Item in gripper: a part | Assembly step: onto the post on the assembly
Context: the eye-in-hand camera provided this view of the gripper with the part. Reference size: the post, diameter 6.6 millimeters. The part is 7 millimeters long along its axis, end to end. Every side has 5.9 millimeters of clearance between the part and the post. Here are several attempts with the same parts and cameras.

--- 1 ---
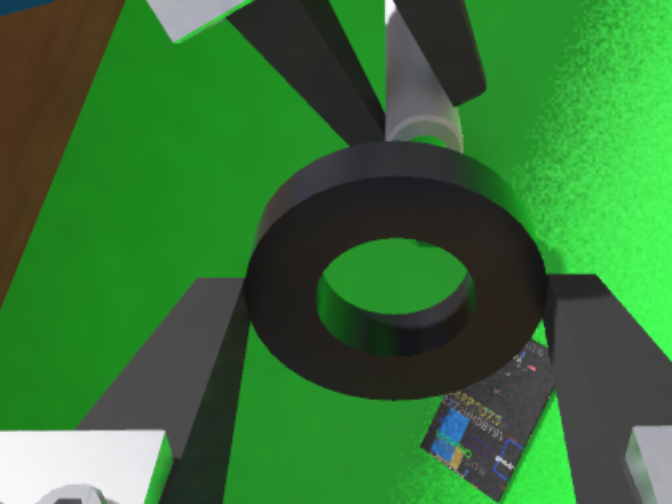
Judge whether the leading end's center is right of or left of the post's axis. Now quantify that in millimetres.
4.7 mm left

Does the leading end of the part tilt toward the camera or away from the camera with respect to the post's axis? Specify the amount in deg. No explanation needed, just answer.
0°

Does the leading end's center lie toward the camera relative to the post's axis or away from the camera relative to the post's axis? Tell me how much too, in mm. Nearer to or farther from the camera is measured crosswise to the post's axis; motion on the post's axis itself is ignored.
2.7 mm away
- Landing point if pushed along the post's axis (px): [394, 252]
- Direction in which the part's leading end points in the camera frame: [0.00, -0.55, 0.83]

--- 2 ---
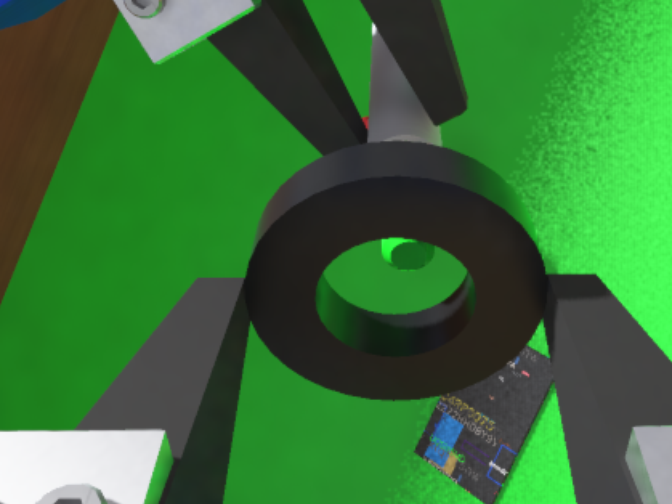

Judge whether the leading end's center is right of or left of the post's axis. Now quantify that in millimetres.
1.7 mm left

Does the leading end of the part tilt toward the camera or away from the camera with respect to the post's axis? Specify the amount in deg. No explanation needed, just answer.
0°

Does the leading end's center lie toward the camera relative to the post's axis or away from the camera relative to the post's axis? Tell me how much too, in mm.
0.4 mm away
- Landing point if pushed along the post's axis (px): [395, 258]
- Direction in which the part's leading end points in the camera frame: [0.01, -0.55, 0.83]

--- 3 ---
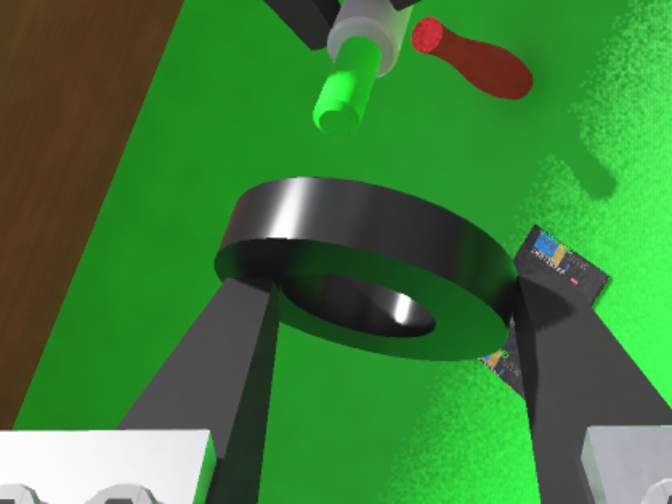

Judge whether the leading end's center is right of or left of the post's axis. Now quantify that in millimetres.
9.5 mm right

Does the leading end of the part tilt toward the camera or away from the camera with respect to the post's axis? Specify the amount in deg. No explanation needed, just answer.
19° toward

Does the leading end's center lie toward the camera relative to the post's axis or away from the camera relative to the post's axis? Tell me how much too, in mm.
2.4 mm away
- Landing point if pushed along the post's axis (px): [396, 156]
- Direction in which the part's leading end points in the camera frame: [0.24, -0.84, 0.48]

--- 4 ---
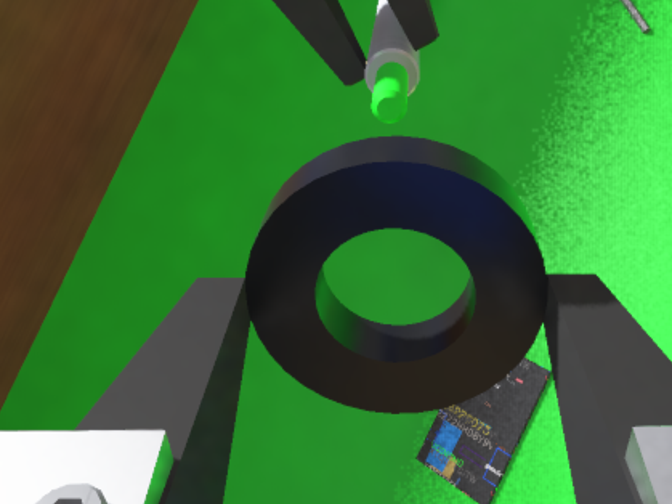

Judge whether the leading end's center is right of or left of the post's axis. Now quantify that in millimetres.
2.6 mm right

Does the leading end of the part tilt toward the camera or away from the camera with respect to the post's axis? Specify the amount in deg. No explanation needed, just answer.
0°

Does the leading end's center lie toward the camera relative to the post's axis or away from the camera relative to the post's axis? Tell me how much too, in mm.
2.4 mm away
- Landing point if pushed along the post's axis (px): [402, 121]
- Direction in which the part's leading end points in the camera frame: [0.04, -0.43, 0.90]

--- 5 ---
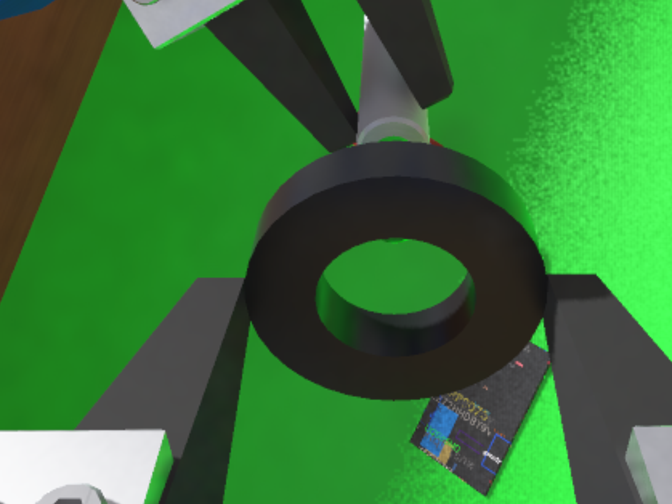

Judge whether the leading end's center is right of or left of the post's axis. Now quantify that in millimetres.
0.0 mm

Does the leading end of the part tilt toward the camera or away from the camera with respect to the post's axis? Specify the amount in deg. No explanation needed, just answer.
0°

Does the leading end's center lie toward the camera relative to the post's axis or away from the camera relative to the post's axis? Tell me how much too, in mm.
0.0 mm
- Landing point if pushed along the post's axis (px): [394, 228]
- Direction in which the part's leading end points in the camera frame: [0.01, -0.55, 0.83]

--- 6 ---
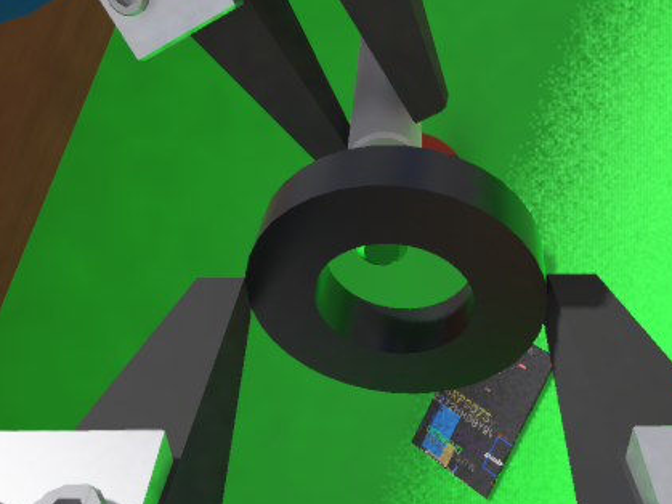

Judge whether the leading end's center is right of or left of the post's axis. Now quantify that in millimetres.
2.2 mm right

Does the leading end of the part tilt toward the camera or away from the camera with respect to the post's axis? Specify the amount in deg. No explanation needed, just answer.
4° toward

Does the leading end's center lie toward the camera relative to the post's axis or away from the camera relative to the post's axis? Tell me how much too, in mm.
0.9 mm toward
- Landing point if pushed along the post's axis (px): [399, 246]
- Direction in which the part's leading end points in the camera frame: [0.11, -0.61, 0.78]

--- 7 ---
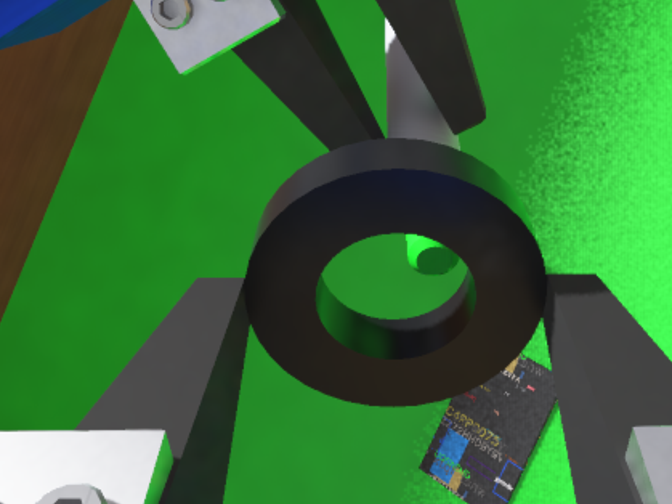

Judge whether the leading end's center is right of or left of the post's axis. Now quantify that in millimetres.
5.0 mm left

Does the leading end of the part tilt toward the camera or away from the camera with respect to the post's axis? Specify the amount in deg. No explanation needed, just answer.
3° away

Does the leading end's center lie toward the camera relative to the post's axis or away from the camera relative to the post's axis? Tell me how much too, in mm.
1.0 mm toward
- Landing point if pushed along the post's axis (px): [393, 257]
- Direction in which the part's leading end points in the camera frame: [-0.01, -0.49, 0.87]

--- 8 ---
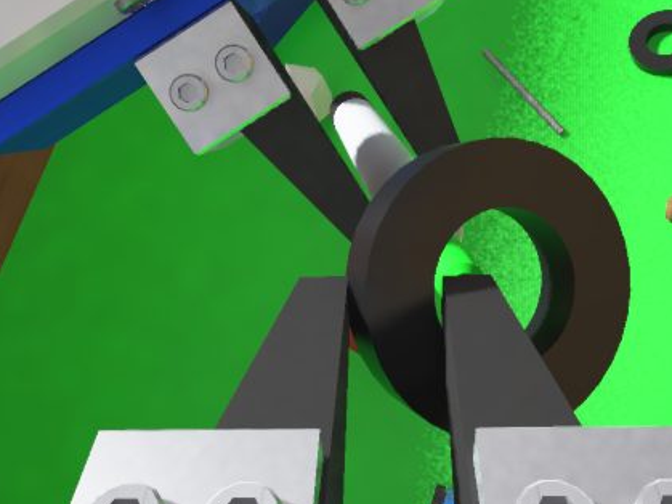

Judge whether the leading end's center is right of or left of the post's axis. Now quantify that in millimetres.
0.3 mm left

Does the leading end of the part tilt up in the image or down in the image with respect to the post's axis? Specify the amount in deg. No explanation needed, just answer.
18° down

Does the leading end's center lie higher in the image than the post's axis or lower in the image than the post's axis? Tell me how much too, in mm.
4.0 mm higher
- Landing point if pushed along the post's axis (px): [462, 260]
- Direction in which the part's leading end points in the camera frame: [-0.35, 0.04, 0.94]
